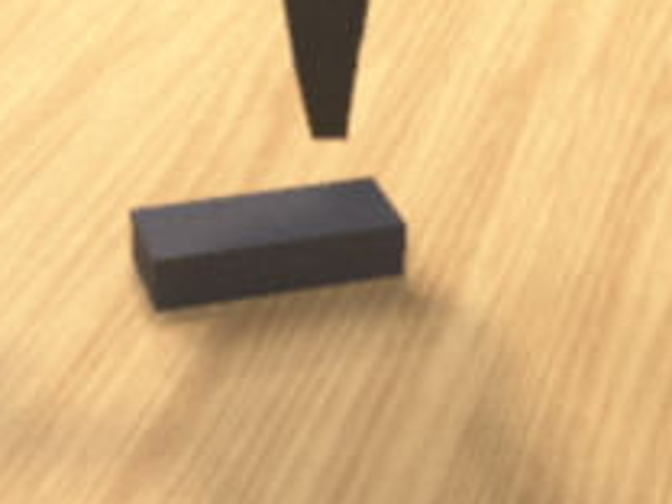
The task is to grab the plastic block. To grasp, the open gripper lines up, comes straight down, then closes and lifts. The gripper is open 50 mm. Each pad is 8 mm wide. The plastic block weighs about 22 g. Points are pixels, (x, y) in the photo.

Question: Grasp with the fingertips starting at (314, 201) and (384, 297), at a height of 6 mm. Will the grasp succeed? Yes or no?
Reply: Yes
